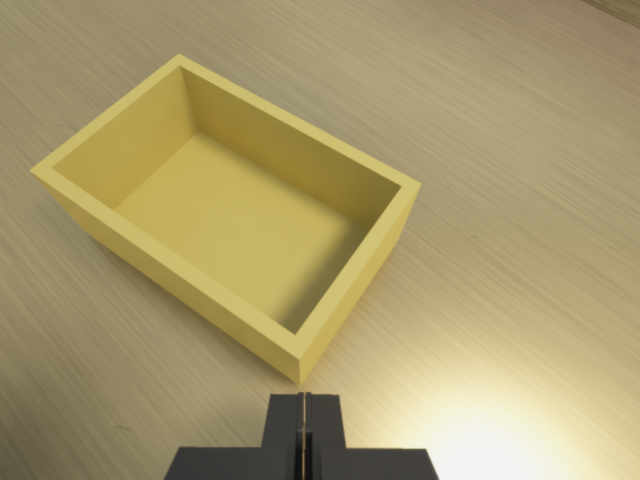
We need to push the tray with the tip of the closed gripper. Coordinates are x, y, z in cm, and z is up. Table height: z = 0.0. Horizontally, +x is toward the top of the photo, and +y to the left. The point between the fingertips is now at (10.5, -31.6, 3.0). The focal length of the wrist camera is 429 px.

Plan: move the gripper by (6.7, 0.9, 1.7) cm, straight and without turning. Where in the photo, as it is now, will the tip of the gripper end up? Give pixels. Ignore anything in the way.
(275, 144)

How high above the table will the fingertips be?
4.6 cm

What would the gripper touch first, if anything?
The tray
